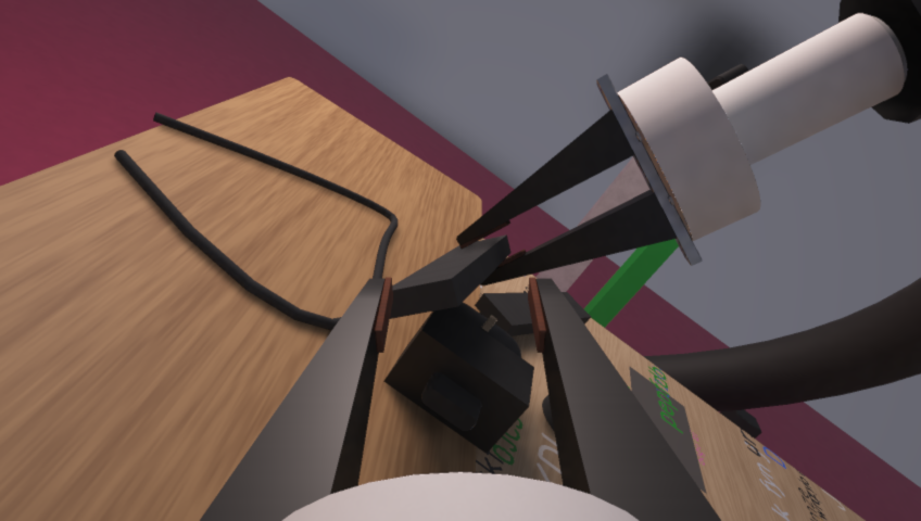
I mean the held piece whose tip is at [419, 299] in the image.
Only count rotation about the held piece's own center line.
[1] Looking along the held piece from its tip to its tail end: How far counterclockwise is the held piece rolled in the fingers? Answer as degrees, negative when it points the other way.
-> -15

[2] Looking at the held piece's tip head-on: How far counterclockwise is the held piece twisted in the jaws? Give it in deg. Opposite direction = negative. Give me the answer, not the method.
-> -15

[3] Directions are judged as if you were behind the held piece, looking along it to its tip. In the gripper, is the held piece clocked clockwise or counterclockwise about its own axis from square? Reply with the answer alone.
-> counterclockwise

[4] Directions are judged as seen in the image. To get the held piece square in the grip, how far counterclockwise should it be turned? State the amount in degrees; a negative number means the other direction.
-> 15
